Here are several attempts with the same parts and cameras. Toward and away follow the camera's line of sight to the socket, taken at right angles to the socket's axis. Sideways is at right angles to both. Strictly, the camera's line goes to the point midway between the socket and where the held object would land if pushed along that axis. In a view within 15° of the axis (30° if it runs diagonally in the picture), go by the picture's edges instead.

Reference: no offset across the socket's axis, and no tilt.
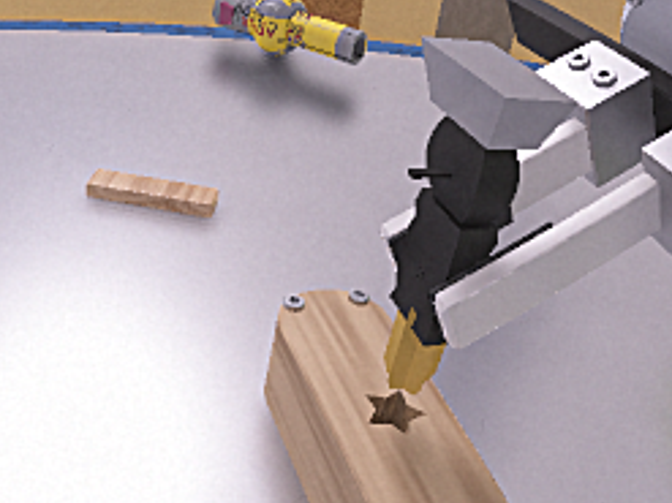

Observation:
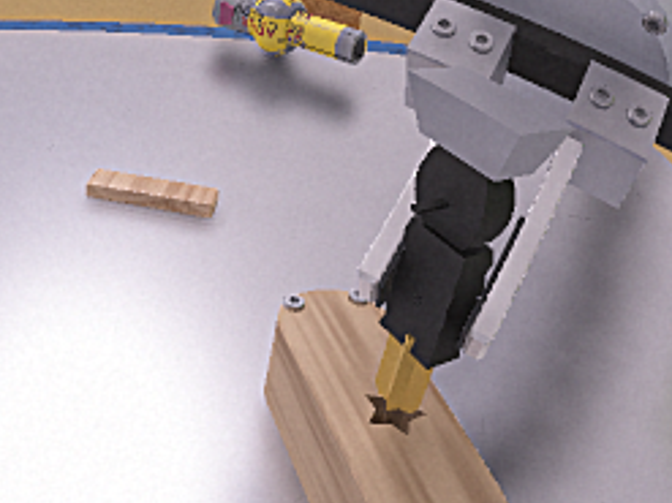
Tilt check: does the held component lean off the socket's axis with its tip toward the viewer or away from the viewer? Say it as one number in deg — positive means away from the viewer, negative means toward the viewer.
-1
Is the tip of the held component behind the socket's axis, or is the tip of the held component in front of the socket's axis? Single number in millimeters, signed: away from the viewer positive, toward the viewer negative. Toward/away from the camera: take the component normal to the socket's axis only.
0.0
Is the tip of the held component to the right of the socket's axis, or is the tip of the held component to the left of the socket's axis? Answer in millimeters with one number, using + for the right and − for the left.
0.0
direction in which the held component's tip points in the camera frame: [-0.06, 0.80, 0.60]
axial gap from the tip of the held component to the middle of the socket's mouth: 2.9 mm

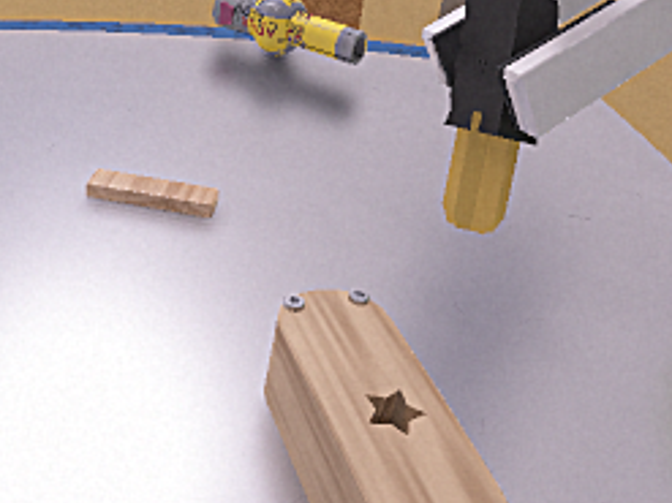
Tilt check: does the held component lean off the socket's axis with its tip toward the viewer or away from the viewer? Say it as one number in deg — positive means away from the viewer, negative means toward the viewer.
-20
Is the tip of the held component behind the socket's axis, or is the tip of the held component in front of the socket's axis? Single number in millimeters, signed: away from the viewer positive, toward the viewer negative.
-3.2
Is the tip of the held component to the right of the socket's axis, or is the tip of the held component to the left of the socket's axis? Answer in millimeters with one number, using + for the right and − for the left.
2.6
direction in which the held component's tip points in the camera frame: [-0.14, 0.95, 0.29]
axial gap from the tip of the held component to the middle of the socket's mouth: 45.1 mm

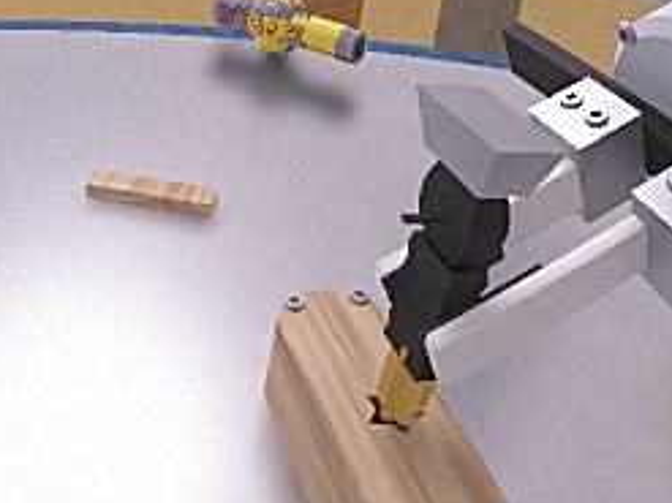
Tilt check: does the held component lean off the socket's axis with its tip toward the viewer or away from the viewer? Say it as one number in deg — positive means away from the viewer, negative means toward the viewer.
0
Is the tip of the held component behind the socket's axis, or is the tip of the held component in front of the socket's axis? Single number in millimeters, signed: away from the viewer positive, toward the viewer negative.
-0.4
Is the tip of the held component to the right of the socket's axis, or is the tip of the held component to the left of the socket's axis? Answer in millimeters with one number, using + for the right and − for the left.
0.6
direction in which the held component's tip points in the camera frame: [-0.06, 0.79, 0.61]
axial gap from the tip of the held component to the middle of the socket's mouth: 0.2 mm
